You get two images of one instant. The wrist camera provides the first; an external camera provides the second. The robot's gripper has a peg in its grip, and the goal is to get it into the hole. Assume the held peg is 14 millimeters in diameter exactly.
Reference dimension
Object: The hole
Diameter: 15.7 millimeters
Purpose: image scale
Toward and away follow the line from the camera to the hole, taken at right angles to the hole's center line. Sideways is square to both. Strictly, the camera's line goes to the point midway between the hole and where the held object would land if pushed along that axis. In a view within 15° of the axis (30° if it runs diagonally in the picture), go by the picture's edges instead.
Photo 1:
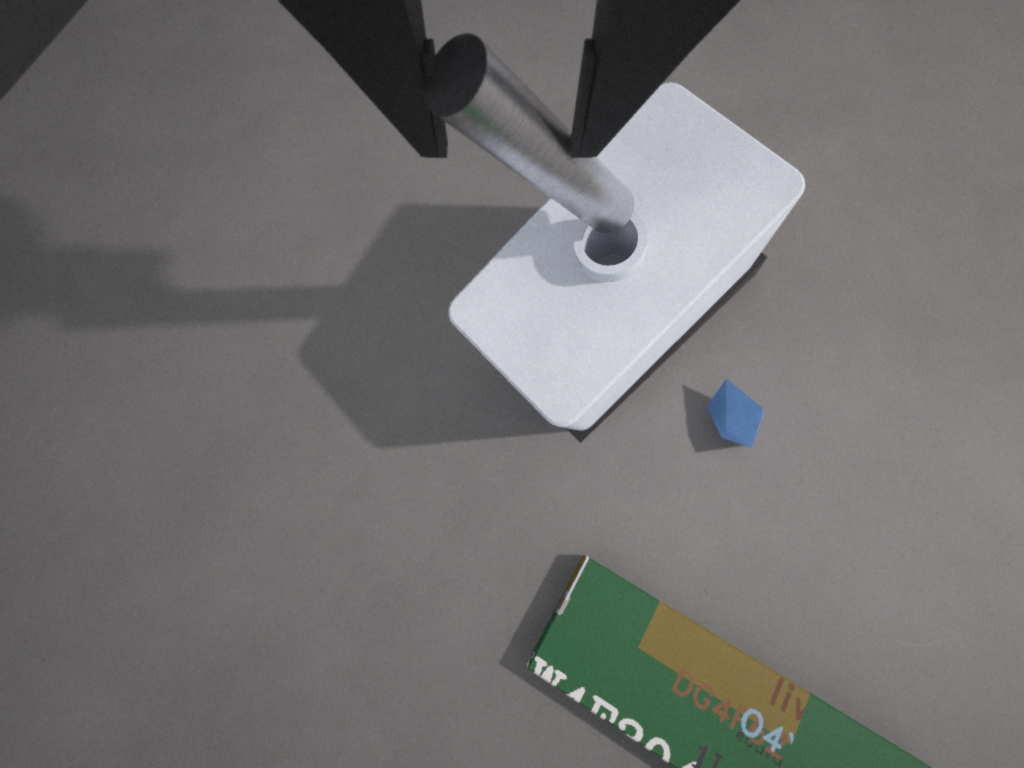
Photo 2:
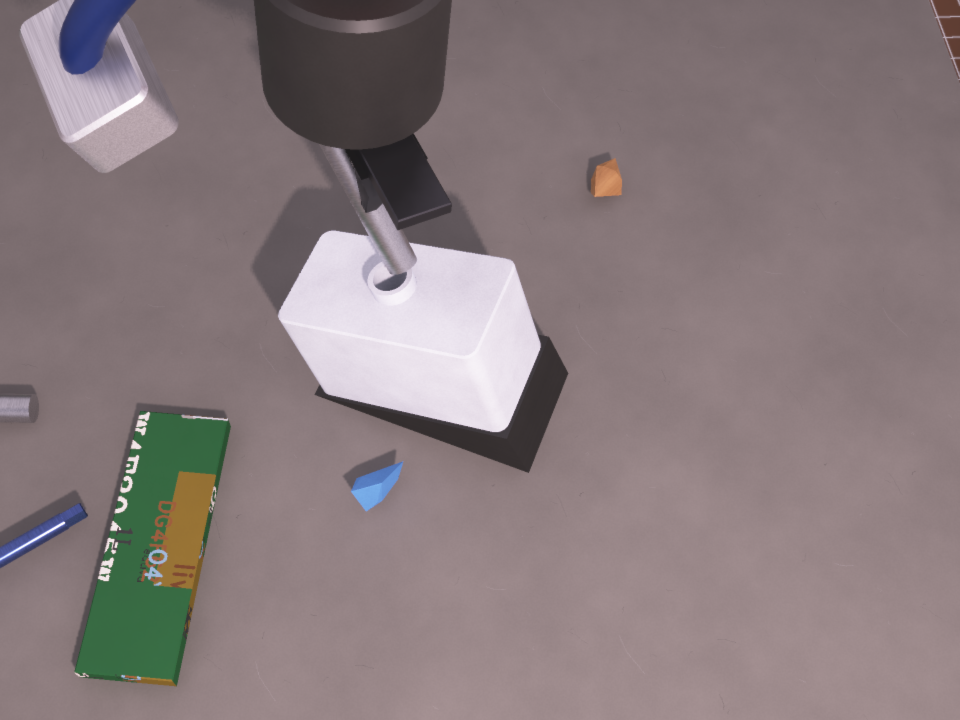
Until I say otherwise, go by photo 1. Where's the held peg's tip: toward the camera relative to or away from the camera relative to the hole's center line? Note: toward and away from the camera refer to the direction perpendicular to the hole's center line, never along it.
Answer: Away
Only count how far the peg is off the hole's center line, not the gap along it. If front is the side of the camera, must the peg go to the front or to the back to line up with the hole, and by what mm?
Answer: To the front, 7.4 mm.
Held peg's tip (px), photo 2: (402, 264)
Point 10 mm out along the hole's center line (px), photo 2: (383, 262)
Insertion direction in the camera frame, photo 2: [0.23, 0.56, 0.80]
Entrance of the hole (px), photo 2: (389, 276)
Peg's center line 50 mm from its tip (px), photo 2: (351, 169)
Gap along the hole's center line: 3.6 mm
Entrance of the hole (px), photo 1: (609, 239)
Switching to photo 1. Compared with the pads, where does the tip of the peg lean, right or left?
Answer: Right
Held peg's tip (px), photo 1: (610, 208)
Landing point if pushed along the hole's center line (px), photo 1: (610, 214)
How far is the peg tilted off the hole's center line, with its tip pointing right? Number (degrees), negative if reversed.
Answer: 21
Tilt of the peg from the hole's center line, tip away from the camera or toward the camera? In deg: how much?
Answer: Away, 1°
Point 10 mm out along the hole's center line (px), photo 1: (608, 224)
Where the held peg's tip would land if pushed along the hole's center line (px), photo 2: (405, 270)
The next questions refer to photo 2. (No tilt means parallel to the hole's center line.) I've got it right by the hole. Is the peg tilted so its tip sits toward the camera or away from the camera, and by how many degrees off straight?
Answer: Tip toward the camera, 21°
